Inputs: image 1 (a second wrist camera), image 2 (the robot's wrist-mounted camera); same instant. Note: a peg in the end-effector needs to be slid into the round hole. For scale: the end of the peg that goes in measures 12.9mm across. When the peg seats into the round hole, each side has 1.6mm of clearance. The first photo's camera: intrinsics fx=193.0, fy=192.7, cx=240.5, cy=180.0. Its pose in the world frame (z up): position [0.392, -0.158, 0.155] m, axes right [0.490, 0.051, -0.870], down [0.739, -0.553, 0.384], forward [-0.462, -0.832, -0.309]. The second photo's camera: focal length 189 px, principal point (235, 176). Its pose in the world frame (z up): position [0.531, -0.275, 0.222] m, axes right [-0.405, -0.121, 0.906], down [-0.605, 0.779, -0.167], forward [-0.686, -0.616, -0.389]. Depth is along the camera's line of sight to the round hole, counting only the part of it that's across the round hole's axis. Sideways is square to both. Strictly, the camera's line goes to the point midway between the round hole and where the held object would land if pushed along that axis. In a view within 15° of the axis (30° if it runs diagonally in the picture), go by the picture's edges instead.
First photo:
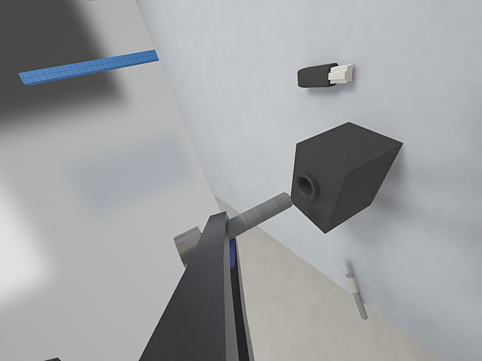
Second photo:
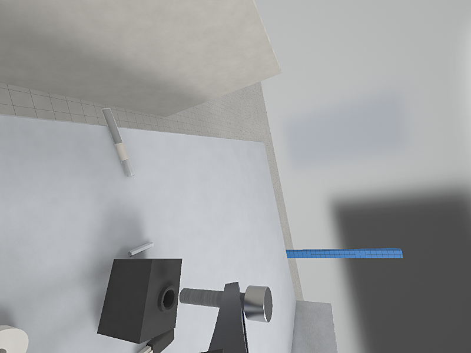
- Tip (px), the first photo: (287, 199)
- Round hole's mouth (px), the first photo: (303, 186)
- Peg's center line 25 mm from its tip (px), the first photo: (261, 212)
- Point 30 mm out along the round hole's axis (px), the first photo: (273, 202)
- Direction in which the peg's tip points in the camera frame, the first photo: [0.87, -0.38, 0.31]
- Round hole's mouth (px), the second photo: (170, 298)
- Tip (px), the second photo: (182, 295)
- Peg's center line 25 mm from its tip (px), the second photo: (203, 297)
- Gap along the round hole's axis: 16.6 mm
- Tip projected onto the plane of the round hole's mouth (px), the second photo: (170, 294)
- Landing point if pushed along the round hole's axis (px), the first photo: (303, 190)
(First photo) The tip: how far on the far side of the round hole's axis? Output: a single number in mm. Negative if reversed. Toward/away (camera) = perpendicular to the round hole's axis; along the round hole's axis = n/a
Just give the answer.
+2.9
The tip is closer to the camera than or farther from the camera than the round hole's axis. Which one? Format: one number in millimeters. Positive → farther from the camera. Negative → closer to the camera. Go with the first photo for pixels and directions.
+2.9
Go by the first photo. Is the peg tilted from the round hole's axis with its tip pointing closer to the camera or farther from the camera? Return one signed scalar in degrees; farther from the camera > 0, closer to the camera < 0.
0
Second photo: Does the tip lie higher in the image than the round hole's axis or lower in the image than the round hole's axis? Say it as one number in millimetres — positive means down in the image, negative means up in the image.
-3.7
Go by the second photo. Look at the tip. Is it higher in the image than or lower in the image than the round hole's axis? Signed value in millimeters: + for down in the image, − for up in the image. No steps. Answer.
-3.7
